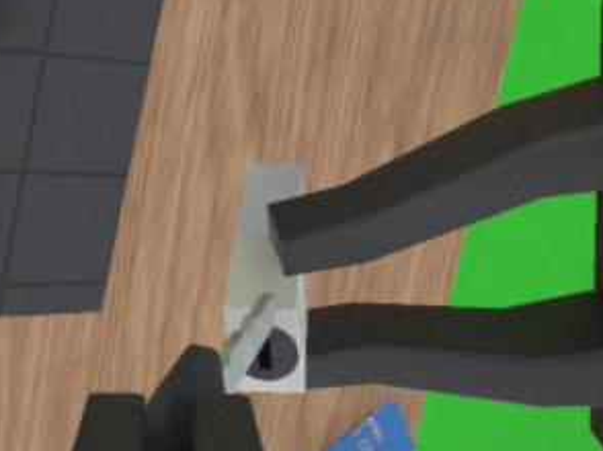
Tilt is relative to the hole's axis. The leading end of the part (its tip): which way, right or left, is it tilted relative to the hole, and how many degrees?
Right, 19°

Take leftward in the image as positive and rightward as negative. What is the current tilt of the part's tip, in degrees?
-19°

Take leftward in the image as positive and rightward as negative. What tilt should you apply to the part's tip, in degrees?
19°

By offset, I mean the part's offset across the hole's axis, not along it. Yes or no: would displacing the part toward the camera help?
No

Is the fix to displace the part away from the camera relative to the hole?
Yes
